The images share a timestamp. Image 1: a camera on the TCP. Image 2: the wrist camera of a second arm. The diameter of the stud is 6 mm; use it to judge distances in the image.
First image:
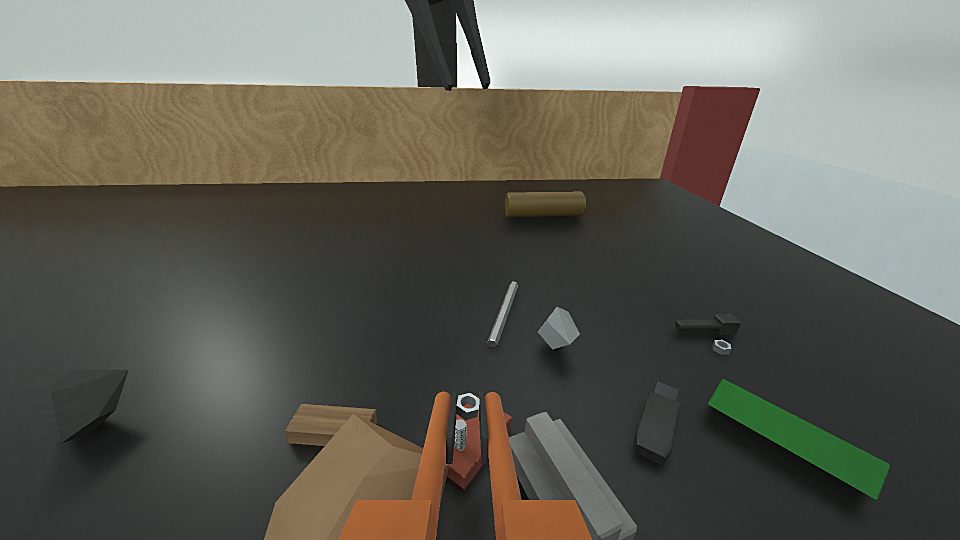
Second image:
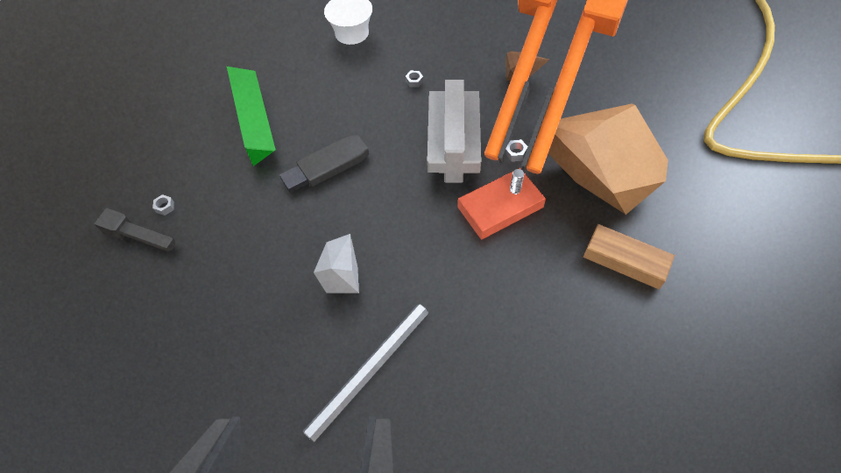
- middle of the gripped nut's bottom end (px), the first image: [467, 410]
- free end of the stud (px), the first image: [459, 424]
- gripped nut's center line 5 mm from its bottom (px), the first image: [468, 402]
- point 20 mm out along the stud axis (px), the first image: [459, 393]
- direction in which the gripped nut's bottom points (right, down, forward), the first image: [-0.12, 0.89, 0.44]
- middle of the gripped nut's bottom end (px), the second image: [516, 154]
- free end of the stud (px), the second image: [518, 173]
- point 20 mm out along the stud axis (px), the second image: [523, 149]
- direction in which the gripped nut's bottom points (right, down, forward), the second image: [0.14, 0.52, 0.84]
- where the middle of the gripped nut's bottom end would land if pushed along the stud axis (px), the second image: [514, 168]
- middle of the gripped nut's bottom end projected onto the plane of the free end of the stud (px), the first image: [466, 428]
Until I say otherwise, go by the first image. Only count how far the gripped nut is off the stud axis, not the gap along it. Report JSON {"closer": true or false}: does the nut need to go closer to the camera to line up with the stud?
{"closer": false}
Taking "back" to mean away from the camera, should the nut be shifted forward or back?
back
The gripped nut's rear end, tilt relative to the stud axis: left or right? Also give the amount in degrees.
5.9° right
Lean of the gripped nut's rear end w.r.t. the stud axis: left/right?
right
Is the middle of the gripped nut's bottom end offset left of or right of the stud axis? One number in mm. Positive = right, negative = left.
3.2
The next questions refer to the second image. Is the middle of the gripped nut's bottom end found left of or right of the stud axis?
left
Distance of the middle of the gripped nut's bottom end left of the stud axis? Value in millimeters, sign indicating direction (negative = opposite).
2.8
